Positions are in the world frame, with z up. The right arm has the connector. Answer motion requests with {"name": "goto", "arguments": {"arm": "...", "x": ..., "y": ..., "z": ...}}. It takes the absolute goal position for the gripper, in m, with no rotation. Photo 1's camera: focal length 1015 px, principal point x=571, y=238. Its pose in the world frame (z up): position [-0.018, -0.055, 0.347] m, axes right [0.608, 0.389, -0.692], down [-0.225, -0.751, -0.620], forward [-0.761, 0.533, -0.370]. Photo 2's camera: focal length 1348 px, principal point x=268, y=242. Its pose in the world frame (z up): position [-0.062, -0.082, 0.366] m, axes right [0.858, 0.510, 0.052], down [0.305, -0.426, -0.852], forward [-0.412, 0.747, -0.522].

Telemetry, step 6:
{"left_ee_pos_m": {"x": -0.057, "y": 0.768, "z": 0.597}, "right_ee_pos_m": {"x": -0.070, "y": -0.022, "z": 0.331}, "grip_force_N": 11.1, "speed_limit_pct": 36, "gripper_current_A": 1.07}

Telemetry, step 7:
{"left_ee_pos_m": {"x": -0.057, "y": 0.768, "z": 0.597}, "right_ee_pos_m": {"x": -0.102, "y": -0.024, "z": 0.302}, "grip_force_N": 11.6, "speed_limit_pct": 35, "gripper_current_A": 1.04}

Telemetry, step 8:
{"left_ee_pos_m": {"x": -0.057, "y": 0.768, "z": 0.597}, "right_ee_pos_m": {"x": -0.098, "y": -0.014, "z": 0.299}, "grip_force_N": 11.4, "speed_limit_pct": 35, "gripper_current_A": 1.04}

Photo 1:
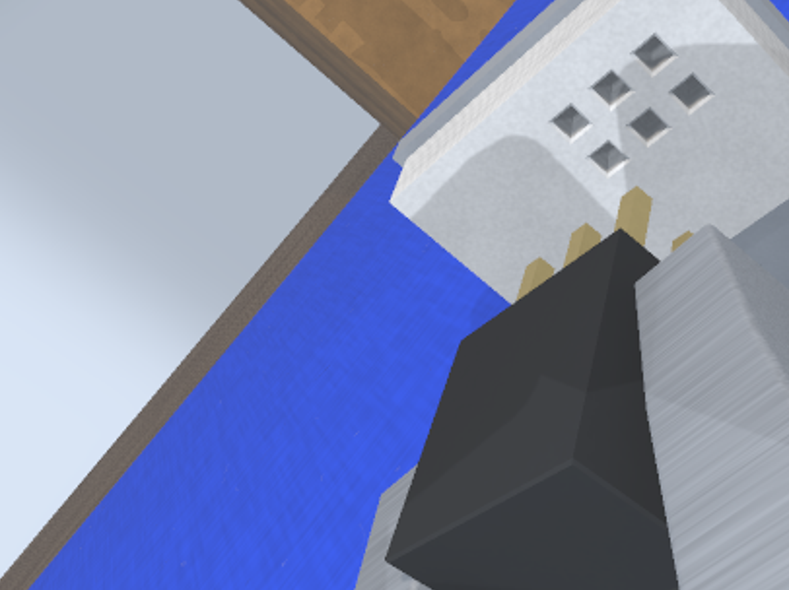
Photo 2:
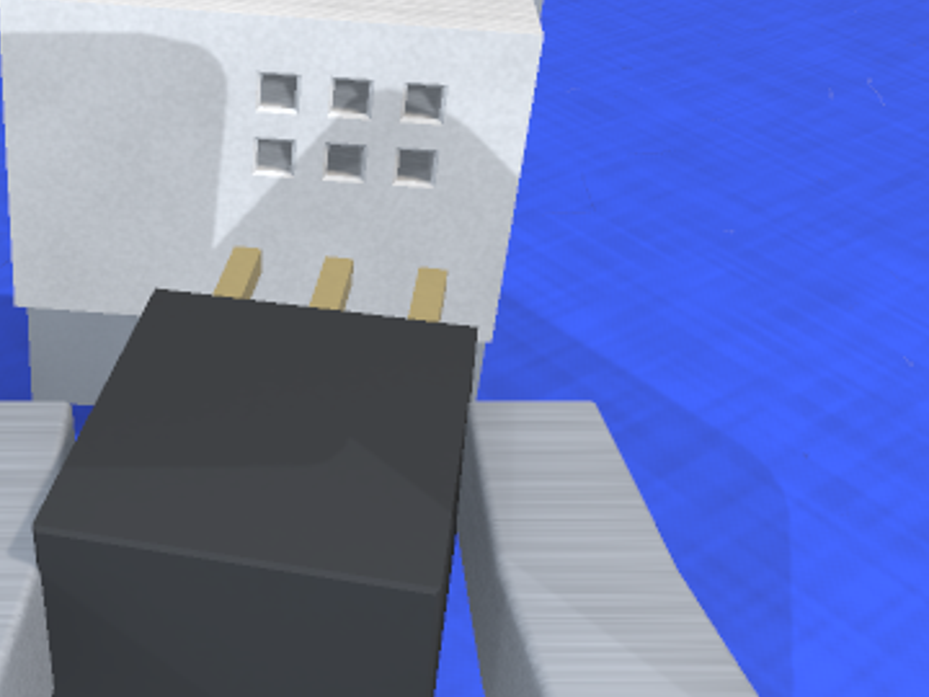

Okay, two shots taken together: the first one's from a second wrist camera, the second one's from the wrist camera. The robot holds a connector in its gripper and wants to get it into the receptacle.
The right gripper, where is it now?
{"x": -0.098, "y": -0.014, "z": 0.299}

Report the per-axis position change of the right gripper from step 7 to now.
{"x": 0.004, "y": 0.010, "z": -0.003}

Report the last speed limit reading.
35%
